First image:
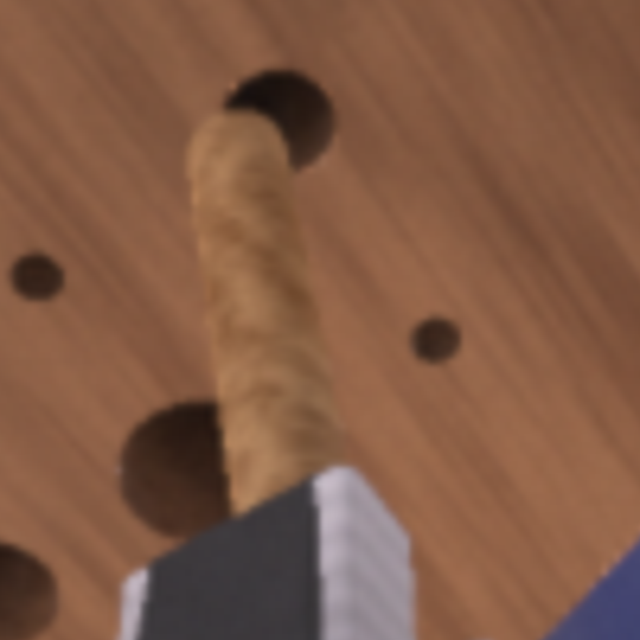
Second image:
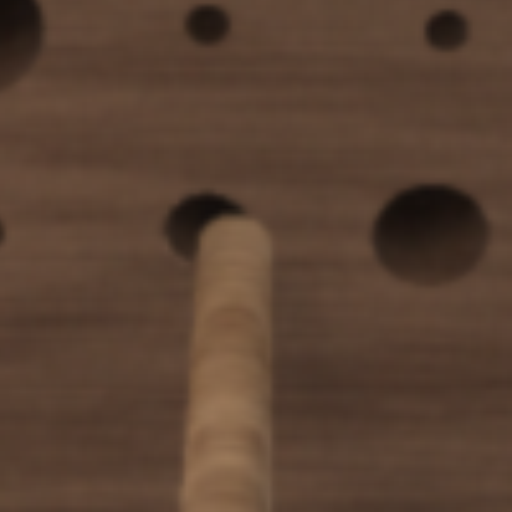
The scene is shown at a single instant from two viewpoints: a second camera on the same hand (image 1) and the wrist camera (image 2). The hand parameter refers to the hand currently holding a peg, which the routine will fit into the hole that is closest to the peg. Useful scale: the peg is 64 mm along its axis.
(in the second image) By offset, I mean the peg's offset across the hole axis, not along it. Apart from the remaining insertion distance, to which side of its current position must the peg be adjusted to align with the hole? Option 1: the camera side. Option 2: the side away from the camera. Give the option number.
2
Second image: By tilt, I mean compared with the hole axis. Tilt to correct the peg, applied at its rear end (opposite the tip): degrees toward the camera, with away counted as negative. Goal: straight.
3°
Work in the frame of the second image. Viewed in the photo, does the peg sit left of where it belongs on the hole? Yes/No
No
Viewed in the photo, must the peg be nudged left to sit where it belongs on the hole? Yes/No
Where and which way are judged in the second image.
Yes
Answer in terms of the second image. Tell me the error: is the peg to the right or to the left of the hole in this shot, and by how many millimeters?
To the right, 2.6 millimeters
